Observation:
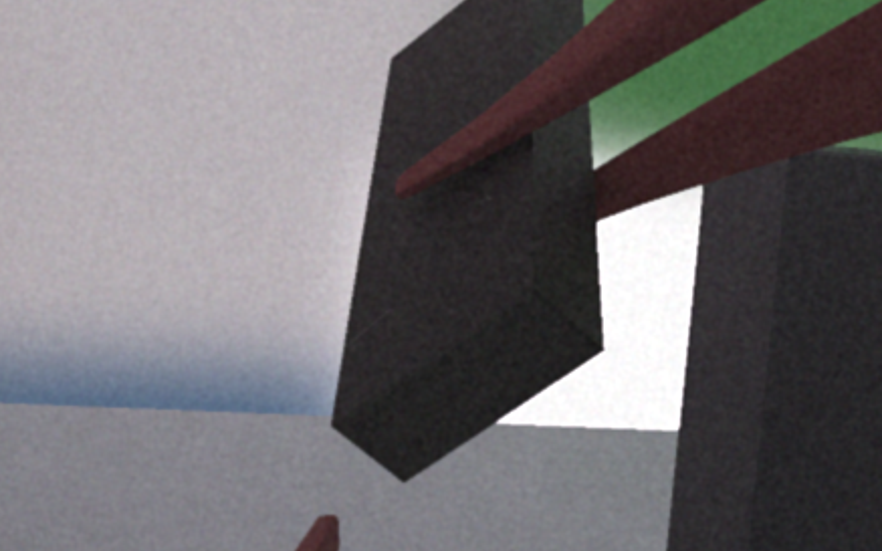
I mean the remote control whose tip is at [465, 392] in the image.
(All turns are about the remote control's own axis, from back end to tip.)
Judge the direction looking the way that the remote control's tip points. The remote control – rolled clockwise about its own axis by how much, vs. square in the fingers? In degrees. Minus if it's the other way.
5

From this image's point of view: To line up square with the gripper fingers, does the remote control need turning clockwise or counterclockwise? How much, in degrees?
Clockwise, 5 degrees

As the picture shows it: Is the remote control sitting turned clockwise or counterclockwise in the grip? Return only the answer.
Counterclockwise

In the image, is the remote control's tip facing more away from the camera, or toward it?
Toward

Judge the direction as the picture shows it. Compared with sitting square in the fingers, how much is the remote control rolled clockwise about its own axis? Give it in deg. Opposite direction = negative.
-5
